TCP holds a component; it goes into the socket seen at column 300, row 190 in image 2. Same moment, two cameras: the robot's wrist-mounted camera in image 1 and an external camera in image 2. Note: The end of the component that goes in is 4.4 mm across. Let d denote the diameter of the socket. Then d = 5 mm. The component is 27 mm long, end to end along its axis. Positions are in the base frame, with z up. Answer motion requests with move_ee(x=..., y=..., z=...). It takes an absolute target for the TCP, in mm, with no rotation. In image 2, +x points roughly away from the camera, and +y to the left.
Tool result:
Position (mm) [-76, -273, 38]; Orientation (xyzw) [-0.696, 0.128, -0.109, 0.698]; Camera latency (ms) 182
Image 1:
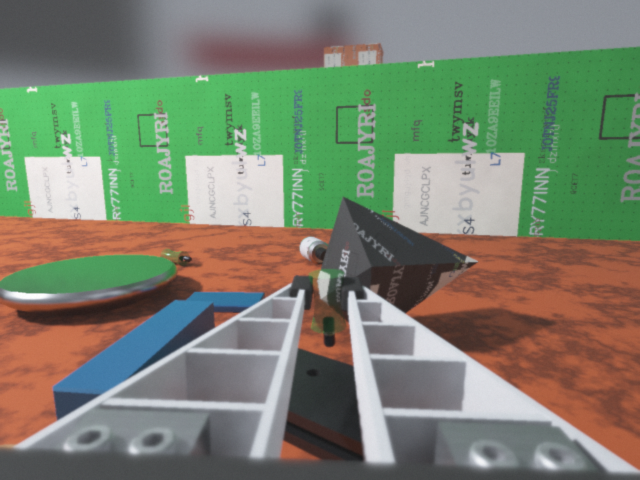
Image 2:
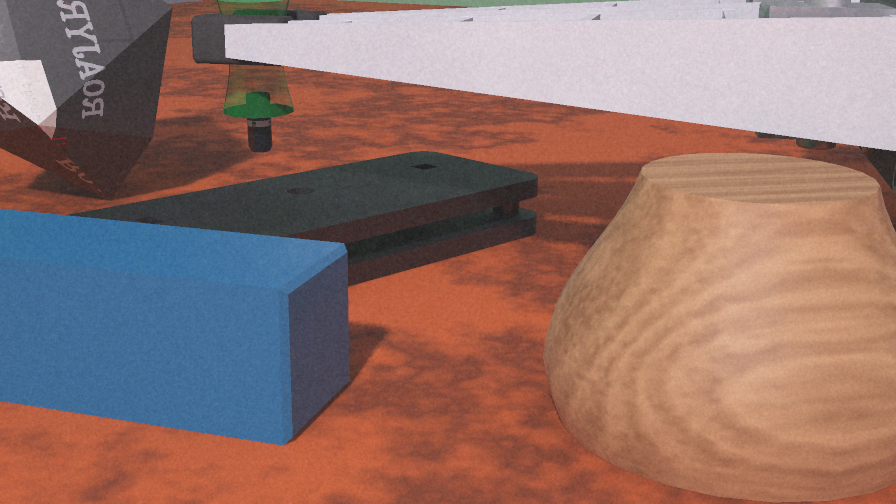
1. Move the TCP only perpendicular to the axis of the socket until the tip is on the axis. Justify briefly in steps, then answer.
Now at [-76, -273, 38]
Move by [-8, -7, 0]
x: -76 - 8 = -84
y: -273 - 7 = -280
z: 38 + 0 = 38
Answer: move_ee(x=-84, y=-280, z=38)
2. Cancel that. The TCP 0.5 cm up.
move_ee(x=-76, y=-273, z=43)
